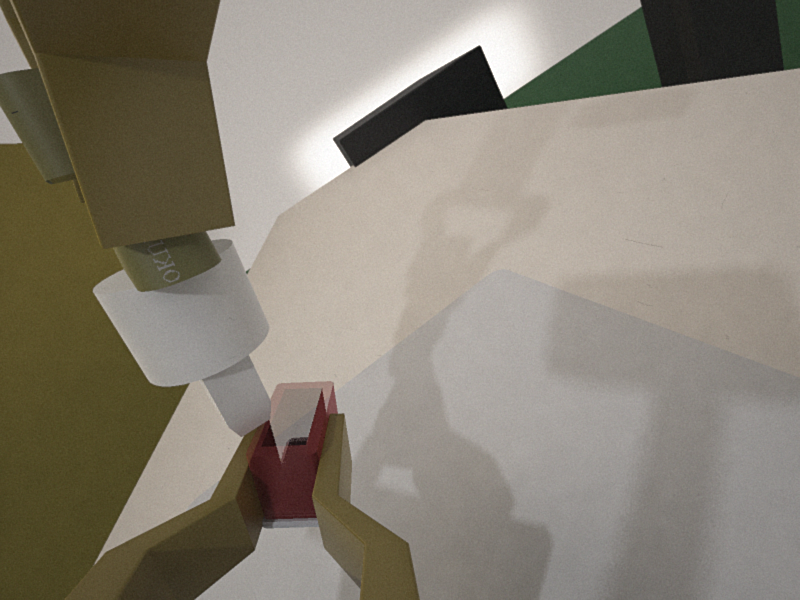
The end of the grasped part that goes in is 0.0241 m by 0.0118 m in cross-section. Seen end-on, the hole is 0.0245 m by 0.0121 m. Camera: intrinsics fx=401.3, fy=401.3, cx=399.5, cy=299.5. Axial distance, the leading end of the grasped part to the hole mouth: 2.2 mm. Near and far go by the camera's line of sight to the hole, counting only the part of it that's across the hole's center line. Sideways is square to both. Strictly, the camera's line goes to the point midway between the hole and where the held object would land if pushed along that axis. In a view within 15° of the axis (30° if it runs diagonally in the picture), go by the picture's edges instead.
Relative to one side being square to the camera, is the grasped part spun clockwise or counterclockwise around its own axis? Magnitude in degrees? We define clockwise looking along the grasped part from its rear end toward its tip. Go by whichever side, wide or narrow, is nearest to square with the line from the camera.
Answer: counterclockwise, 5°
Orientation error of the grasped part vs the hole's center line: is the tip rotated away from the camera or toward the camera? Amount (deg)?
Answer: toward, 5°
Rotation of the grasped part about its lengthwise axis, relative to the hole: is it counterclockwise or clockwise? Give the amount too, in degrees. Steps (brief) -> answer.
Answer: Across its tip, its midline runs from (231, 423) to (259, 406)
Matched to the hole, that would run from (232, 417) to (259, 411)
So it's rolled about 39° counterclockwise
Answer: counterclockwise, 39°
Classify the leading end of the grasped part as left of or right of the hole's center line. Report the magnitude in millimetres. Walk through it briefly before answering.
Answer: Tip at (245, 414), hole at (294, 414)
Gap along the axis ≈ 2.2 mm
Pushed straight in, it lands at (247, 420)
Its miss has a component of 46.9 px left
Scale that way ≈ 3.65 px/mm
Offset = 46.9 / 3.65 = 12.8 mm
Answer: left, 12.8 mm
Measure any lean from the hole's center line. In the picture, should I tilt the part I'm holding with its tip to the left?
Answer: Yes
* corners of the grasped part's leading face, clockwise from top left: (223, 411), (249, 395), (270, 418), (241, 437)
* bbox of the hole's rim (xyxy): [260, 387, 322, 446]
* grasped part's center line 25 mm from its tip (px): (208, 342)
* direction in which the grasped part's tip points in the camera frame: [0.24, 0.88, 0.41]
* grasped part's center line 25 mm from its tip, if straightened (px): (225, 340)
